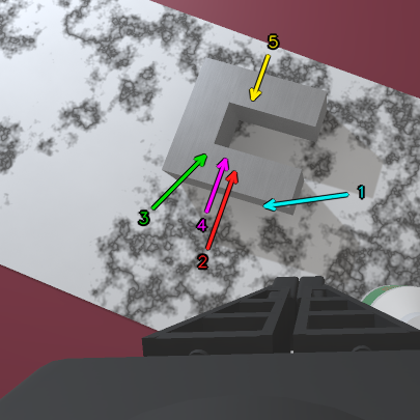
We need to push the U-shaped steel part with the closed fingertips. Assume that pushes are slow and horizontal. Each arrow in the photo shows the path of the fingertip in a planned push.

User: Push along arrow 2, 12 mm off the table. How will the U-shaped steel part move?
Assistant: It slides along with almost no turn.
